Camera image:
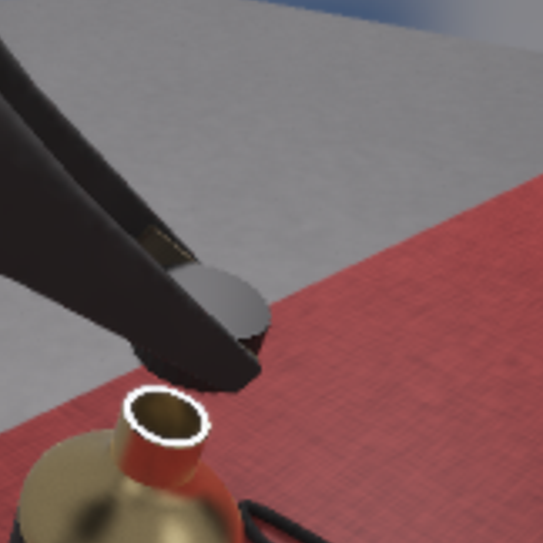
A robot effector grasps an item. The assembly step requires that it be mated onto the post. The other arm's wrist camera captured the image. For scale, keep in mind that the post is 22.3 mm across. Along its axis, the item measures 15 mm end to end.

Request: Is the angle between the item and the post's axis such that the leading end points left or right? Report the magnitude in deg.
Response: 0 degrees
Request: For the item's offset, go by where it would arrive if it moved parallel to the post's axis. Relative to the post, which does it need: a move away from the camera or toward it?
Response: away
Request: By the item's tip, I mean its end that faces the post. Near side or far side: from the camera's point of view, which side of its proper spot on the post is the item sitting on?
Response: Near side
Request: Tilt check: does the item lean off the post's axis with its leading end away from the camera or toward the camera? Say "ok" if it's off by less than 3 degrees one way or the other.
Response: ok
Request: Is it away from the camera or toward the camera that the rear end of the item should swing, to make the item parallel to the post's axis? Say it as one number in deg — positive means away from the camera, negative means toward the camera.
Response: 0
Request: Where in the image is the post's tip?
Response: (166, 415)
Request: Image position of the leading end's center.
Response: (191, 352)
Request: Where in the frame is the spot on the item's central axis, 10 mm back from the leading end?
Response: (203, 317)
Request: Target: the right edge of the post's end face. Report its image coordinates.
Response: (208, 429)
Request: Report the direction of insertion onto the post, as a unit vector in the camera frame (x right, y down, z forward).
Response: [-0.22, 0.82, 0.53]
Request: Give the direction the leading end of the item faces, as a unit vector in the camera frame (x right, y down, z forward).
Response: [-0.23, 0.82, 0.53]
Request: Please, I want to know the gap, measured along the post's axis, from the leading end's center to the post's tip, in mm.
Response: 25.2
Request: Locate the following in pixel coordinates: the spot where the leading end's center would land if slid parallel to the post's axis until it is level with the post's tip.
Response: (163, 435)
